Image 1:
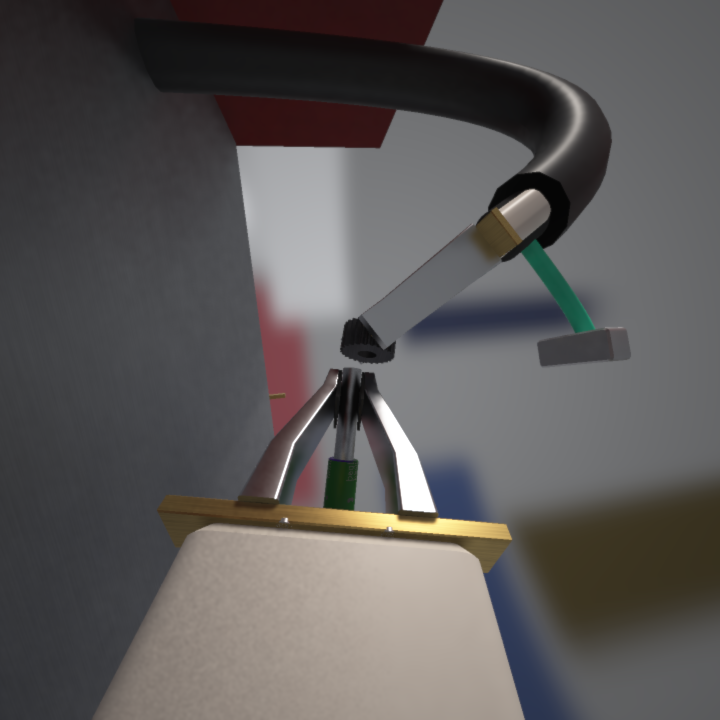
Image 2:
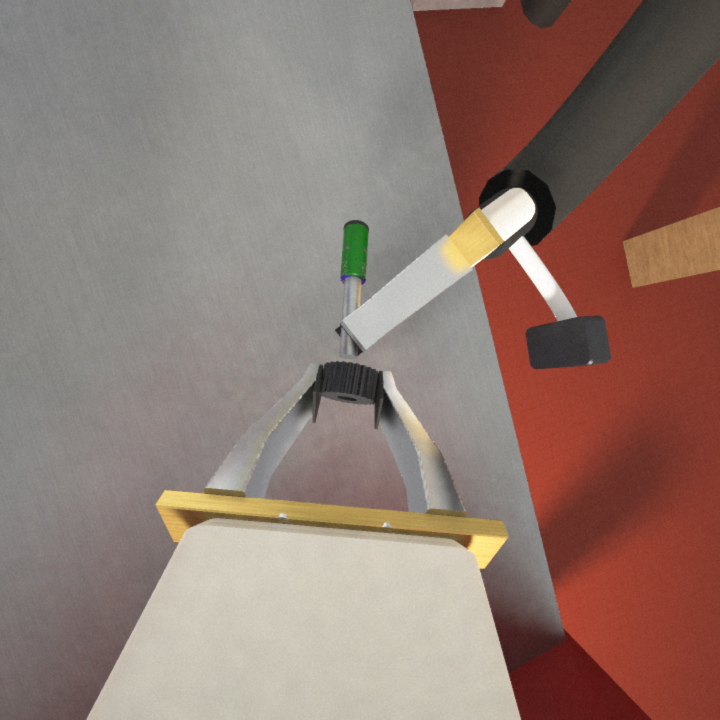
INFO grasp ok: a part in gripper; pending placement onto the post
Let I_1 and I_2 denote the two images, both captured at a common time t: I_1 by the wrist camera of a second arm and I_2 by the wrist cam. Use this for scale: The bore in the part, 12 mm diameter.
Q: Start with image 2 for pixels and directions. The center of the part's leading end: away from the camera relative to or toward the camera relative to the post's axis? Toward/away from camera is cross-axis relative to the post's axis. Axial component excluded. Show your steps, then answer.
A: Image 2: leading end at (351, 370), post at (348, 356)
Image 1: leading end at (366, 354), post at (352, 369)
Let g be the gap along the axis, d the offset away from image 2's camera, and s the offset to the right in image 2
s ≈ 2.7 mm
In image 2 it looks 8.0 mm out along the axis: 0.97 g + 0.22 d = 8.0
In image 1 it looks 8.0 mm across the axis (right is positive): -0.97 d + 0.26 s = 8.0
Solving: g = 10.0 mm, d = -7.5 mm
So: Toward

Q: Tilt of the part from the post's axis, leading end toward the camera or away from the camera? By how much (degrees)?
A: Away, 5°

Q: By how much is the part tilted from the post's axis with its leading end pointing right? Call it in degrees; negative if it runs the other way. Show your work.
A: Leading end at (351, 370)
10 mm back along its center line: (349, 386)
If it were straight, that would be at (350, 386)
The difference has a component of 1.8 px left
At about 1.7 px/mm, that's 1.8 / 1.7 = 1.1 mm
Its rear end leans asin(1.1 / 10) = 6° that way, so its leading end points right
So: 6
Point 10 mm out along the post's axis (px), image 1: (354, 353)
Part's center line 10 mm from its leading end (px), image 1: (369, 339)
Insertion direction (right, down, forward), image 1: [-0.09, 0.97, -0.21]
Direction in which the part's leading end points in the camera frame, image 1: [-0.14, 0.93, -0.33]
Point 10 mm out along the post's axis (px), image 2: (347, 372)
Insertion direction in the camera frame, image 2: [0.05, -0.98, 0.22]
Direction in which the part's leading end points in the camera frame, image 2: [0.15, -0.94, 0.30]
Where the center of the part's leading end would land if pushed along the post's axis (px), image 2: (352, 354)
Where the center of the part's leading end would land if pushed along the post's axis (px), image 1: (365, 370)

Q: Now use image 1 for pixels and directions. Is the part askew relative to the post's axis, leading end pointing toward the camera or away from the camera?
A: Toward

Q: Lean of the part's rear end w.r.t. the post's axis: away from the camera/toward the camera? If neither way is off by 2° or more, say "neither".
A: Away

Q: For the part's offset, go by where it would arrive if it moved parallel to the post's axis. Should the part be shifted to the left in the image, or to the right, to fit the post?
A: It should be shifted to the left.
